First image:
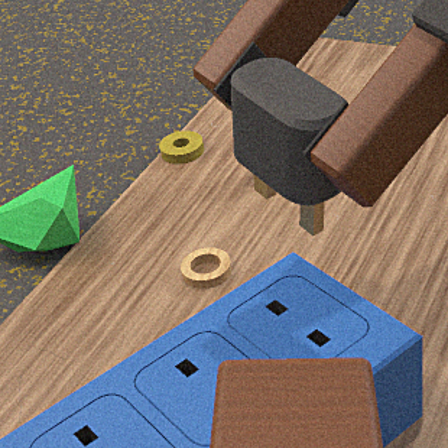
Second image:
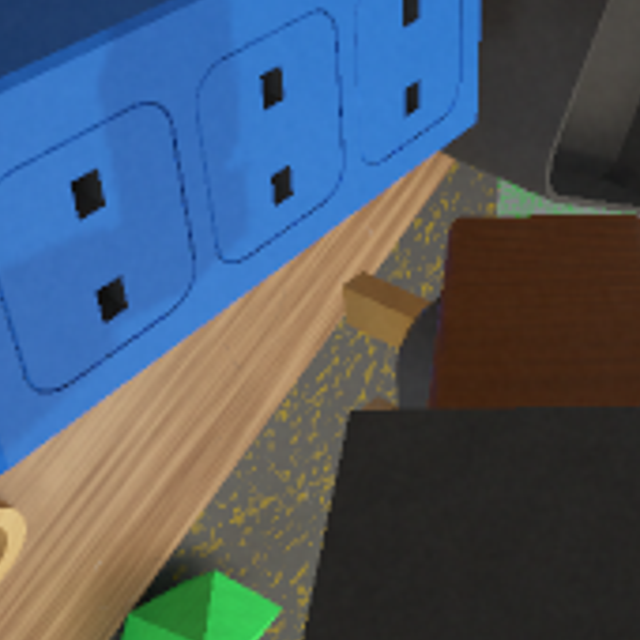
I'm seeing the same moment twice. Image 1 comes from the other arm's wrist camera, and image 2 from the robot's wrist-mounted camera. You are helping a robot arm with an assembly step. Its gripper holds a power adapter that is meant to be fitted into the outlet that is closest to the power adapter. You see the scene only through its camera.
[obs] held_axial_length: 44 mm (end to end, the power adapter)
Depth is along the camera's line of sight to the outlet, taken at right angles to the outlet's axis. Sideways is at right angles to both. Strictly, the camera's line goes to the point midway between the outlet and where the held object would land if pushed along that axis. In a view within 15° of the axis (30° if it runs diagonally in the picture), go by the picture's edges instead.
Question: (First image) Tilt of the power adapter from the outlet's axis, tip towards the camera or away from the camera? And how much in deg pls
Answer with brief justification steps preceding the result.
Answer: If it were straight, the power adapter would be seen about 53° from end-on
It's seen about 50° from end-on
Its rear end leans 53 - 50 = 3° towards the camera, so its tip points away from the camera
Answer: away, 3°

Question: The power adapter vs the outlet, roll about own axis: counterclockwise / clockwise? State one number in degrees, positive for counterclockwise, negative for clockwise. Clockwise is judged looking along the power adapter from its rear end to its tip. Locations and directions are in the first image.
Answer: -2

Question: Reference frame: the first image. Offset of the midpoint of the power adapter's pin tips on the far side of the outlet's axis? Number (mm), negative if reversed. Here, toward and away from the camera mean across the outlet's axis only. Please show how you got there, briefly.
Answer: The first image: tip at (287, 210), outlet at (297, 322)
The second image: tip at (360, 359), outlet at (100, 249)
Let g be the gap along the axis, d the offset away from the first image's camera, and s the offset to the right in the first image
s ≈ 1.4 mm
In the first image it looks 34.2 mm out along the axis: 0.72 g + 0.7 d = 34.2
In the second image it looks -4.5 mm across the axis (down is positive): 0.95 d + 0.32 s = -4.5
Solving: g = 52.6 mm, d = -5.2 mm
Answer: -5.2

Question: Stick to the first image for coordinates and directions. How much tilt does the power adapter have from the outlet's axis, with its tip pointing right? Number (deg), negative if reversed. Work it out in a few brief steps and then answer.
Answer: Tip at (287, 210)
30 mm back along its center line: (288, 129)
If it were straight, that would be at (277, 127)
The difference has a component of 10.6 px right
At about 3.52 px/mm, that's 10.6 / 3.52 = 3.0 mm
Its rear end leans asin(3.0 / 30) = 6° that way, so its tip points left
Answer: -6

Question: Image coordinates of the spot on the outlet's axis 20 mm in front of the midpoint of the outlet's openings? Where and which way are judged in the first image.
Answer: (291, 279)

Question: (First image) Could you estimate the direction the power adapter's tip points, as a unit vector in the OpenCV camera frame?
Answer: [0.00, 0.73, 0.69]

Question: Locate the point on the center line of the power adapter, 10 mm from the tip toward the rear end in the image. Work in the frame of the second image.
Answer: (414, 387)

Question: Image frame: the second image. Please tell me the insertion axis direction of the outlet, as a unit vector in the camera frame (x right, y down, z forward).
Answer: [-0.83, -0.35, 0.42]

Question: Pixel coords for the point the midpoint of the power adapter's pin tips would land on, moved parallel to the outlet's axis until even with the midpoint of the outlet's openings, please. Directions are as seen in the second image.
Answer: (105, 217)

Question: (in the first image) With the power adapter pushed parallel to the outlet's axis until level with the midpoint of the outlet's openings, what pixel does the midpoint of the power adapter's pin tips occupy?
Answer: (302, 332)
